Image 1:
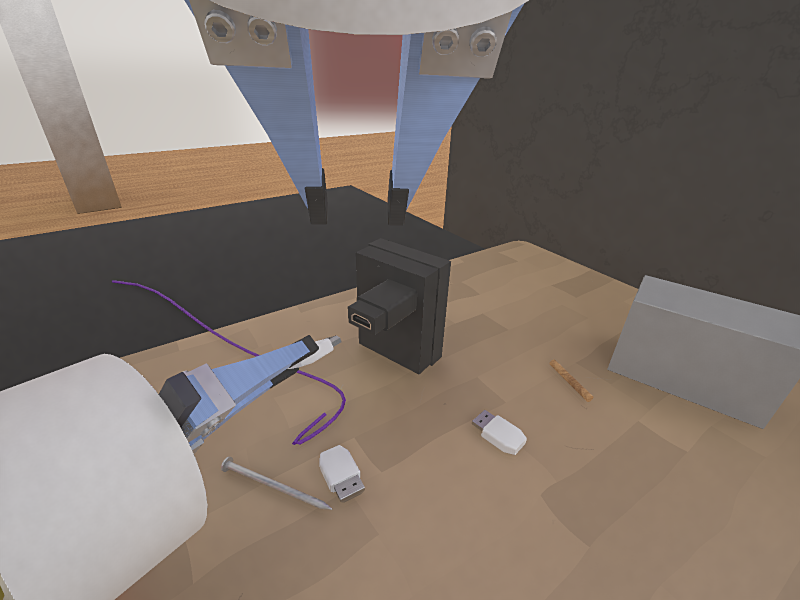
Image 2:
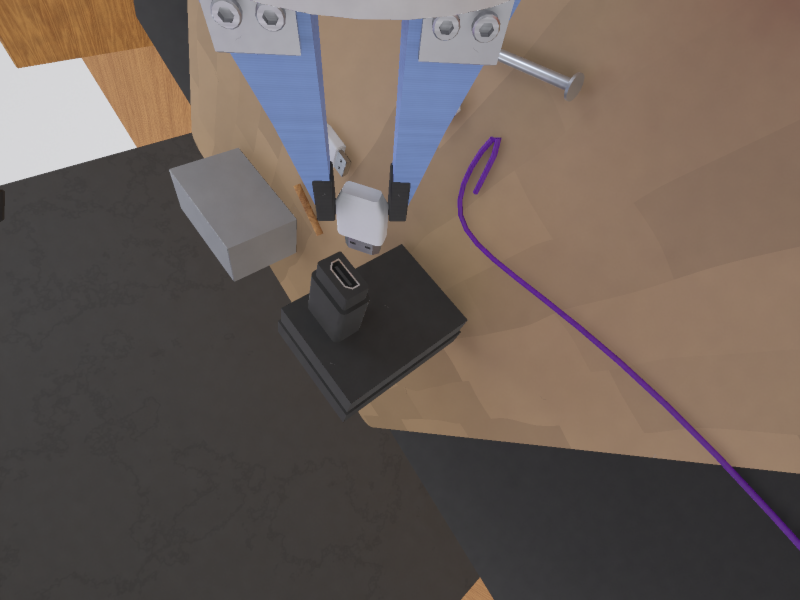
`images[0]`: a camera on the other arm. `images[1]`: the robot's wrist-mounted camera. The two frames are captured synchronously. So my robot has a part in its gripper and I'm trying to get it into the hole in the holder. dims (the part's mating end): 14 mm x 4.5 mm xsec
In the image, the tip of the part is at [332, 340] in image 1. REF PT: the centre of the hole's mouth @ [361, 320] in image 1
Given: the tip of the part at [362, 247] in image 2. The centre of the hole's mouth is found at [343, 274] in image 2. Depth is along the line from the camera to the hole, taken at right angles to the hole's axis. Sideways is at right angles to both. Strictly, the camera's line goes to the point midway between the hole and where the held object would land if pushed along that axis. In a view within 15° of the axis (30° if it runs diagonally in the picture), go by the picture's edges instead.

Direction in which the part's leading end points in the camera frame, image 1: [0.53, -0.30, 0.79]
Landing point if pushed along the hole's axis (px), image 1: [357, 323]
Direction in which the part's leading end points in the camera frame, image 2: [-0.09, 0.47, 0.88]
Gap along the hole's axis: 0.022 m
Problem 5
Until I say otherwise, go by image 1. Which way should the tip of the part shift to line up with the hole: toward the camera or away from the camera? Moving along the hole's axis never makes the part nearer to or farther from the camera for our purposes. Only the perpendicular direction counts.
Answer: Toward
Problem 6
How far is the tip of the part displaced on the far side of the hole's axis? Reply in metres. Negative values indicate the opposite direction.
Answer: 0.005
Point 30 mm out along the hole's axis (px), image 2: [352, 232]
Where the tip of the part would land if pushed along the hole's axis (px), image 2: [354, 276]
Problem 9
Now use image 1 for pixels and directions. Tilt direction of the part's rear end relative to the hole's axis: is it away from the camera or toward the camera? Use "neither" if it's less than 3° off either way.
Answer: Toward
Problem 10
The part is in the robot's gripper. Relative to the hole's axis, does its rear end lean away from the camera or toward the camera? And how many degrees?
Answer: Toward, 9°
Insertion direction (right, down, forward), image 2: [-0.25, 0.48, 0.84]
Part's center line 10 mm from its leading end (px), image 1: [320, 346]
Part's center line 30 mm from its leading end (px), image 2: [361, 194]
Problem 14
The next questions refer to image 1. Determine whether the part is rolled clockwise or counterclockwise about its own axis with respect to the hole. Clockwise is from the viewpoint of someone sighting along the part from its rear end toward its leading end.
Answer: Counterclockwise
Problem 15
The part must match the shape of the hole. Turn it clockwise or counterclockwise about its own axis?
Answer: Clockwise
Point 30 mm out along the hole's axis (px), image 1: [325, 343]
